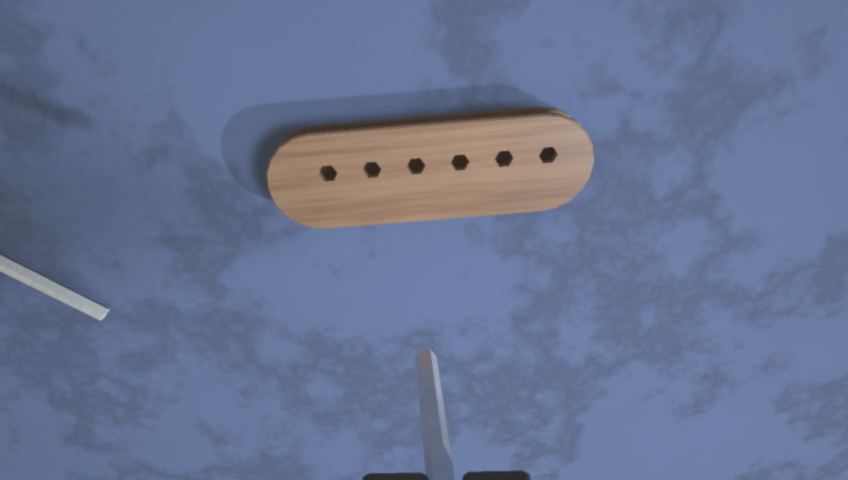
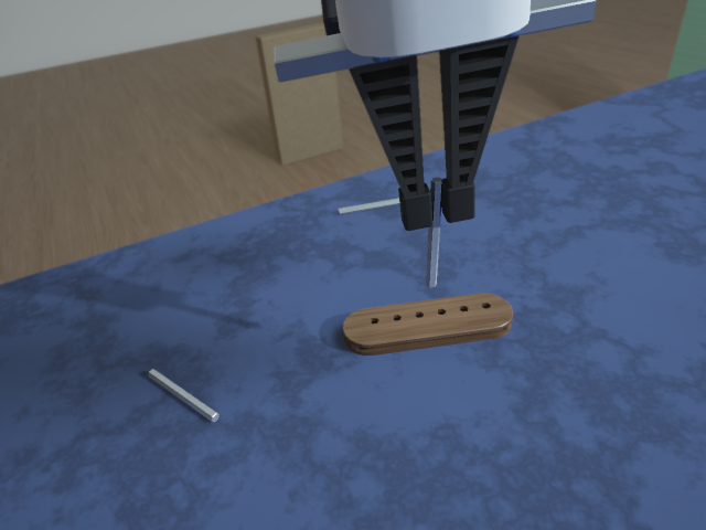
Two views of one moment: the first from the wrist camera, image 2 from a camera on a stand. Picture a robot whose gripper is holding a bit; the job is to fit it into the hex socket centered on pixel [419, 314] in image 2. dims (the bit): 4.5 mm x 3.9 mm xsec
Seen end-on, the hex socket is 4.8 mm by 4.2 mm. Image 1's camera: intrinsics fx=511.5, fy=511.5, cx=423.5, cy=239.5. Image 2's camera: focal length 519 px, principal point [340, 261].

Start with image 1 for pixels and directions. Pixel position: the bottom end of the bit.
[425, 356]
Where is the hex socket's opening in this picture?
[415, 166]
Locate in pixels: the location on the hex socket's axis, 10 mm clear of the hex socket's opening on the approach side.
[416, 181]
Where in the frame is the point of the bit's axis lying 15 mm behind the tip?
[432, 410]
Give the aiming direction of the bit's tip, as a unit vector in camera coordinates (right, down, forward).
[-0.08, -0.46, 0.89]
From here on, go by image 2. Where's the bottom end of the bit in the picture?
[431, 285]
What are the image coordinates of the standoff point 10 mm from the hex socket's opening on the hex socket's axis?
[419, 299]
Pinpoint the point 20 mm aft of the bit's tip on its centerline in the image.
[433, 242]
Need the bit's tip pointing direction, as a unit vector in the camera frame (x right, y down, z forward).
[0.05, 0.83, 0.55]
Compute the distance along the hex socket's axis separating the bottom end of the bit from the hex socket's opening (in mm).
39.7
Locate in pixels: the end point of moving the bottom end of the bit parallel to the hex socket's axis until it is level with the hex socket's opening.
[430, 354]
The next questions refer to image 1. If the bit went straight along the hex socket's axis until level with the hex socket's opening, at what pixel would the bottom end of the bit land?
[420, 257]
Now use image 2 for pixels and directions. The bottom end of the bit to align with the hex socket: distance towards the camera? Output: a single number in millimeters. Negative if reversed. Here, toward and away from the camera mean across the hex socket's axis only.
-26.5
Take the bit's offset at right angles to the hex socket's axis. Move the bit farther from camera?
Yes
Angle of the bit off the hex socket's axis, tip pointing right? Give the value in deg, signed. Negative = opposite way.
-2
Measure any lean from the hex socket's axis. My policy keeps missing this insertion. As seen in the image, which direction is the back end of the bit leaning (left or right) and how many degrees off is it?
Right, 2 degrees
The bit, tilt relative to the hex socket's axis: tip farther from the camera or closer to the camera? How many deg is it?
2° closer
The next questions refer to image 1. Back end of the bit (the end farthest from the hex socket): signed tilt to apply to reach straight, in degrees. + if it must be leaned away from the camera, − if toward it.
2°
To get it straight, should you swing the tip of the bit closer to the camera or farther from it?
closer
